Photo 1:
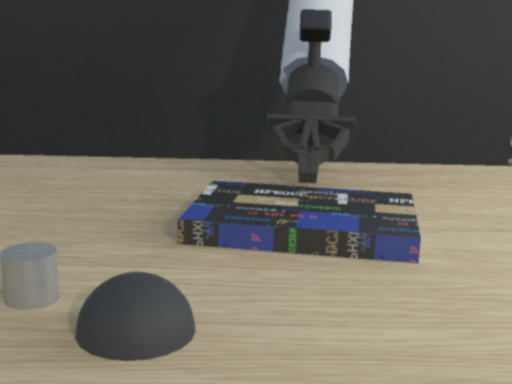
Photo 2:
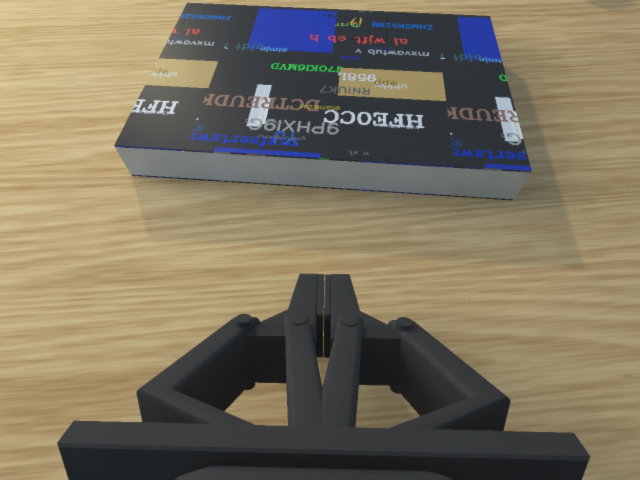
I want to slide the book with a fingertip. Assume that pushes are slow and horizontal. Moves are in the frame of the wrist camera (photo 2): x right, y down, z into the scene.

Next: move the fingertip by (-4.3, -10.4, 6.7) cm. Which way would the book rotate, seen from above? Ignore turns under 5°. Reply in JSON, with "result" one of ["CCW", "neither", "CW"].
{"result": "CW"}

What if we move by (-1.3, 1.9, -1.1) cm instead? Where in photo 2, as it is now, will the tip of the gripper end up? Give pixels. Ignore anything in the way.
(286, 353)
